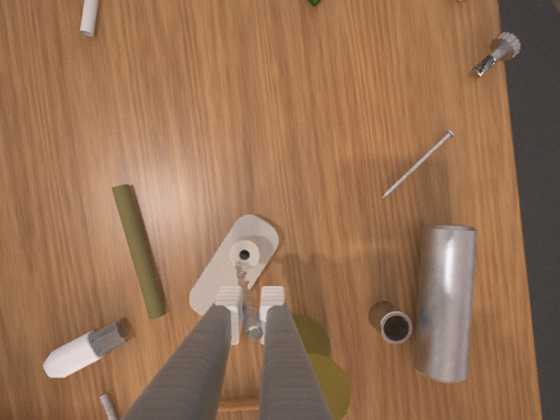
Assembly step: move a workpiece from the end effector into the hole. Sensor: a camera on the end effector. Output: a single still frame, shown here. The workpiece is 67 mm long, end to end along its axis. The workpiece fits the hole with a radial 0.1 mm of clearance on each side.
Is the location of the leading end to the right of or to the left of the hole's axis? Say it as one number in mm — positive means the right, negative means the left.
-2
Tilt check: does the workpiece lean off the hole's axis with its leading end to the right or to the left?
Left
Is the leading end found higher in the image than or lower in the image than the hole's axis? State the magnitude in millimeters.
4 mm lower
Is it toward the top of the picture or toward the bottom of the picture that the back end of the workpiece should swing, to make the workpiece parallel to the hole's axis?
Up
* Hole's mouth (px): [244, 255]
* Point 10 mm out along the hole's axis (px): [243, 258]
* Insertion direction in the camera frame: [-0.05, -0.03, 1.00]
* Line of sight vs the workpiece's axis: 17 degrees
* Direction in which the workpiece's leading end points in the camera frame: [-0.17, -0.15, 0.97]
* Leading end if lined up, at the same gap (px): [244, 255]
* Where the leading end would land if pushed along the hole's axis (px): [240, 264]
